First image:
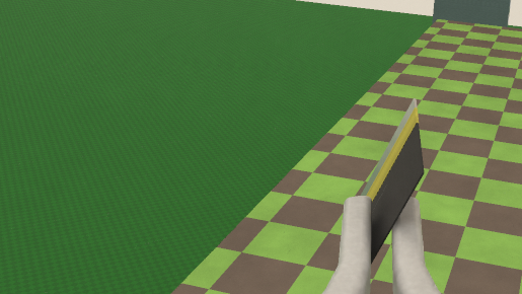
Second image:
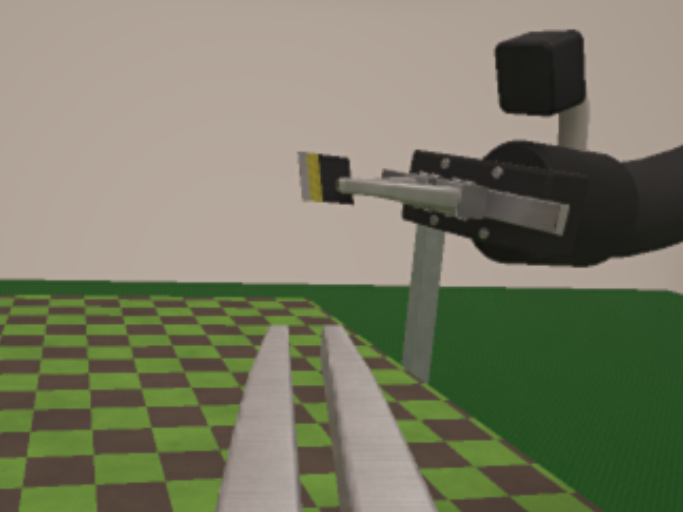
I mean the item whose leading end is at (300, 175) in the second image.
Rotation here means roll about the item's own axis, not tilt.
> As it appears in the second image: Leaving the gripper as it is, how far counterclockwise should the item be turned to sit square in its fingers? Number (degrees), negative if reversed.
-26.1
